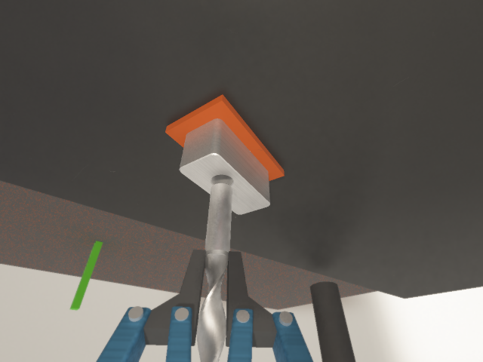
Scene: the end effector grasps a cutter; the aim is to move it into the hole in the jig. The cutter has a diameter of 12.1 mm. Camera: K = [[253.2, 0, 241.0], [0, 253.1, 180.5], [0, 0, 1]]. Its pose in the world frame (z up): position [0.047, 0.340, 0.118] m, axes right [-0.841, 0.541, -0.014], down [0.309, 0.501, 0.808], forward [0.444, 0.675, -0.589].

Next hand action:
It's lined up and straight, so guide it straight in.
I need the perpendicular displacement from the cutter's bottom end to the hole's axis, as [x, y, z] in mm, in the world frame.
[0.0, 0.0, 0.0]
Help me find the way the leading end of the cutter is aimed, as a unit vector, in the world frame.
[0.00, 0.00, -1.00]
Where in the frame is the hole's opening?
(222, 181)
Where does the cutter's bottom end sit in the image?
(221, 187)
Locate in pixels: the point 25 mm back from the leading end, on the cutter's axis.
(218, 228)
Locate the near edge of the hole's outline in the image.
(222, 175)
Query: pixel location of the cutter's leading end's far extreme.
(221, 192)
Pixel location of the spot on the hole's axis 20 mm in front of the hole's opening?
(220, 212)
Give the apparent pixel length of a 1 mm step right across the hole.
1.7
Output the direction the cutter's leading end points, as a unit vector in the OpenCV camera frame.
[0.01, -0.81, 0.59]
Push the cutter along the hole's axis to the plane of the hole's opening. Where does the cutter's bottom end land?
(222, 181)
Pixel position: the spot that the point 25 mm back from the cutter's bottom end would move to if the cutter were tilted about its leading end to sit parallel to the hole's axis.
(218, 228)
